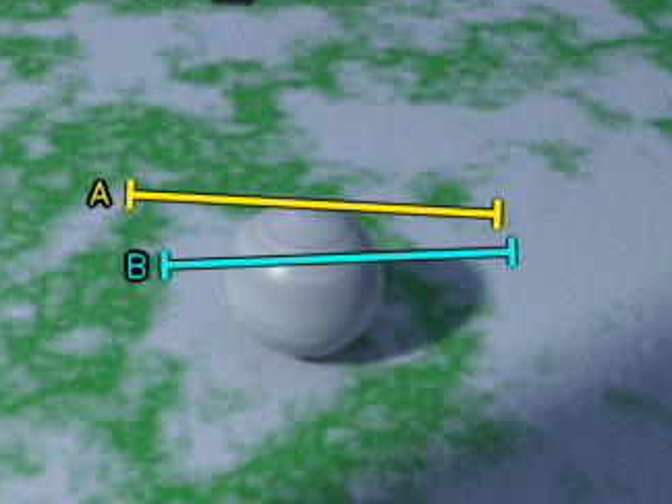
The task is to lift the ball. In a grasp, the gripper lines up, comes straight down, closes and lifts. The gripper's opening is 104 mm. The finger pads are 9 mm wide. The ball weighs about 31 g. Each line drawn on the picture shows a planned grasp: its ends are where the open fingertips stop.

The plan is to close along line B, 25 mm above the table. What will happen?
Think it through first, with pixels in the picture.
Open fingertips: (164, 265) and (511, 251)
Way in: clear.
The fingers overlap it by 21 mm from their tips.
Width at the pads: 44 mm
Once gripped, the pads press on it about 15° from head-on.
Weight: about 31 g
Center of mass: (304, 277), 6 mm horizontally from the middle of where it's gripped
The pads can hold that.
Answer: It's held firmly, and lifts cleanly.
